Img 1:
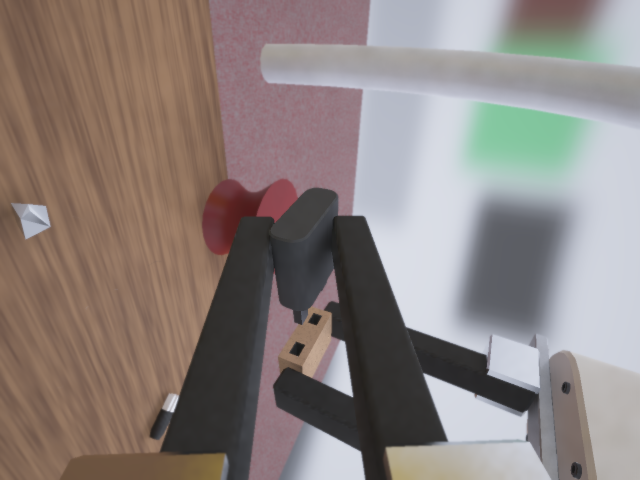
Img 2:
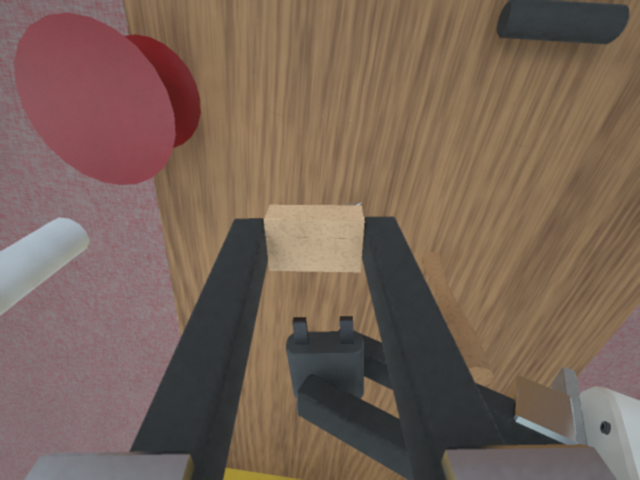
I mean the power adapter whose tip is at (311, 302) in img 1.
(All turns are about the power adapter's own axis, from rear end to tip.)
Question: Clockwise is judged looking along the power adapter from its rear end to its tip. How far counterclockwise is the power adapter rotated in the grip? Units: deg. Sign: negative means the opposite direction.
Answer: -26.3
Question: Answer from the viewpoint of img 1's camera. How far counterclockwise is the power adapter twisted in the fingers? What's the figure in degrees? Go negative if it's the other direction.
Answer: -26.3
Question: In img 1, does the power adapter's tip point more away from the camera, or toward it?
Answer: away
